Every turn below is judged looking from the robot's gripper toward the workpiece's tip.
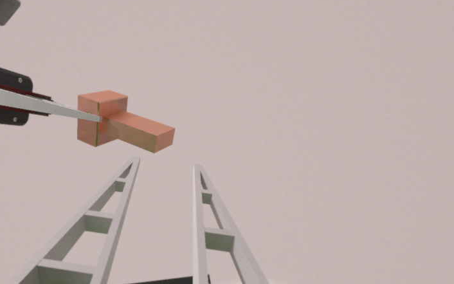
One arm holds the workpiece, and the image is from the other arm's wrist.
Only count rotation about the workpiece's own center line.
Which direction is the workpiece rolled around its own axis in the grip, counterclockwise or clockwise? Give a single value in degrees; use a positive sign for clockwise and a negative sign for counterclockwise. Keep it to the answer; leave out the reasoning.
19
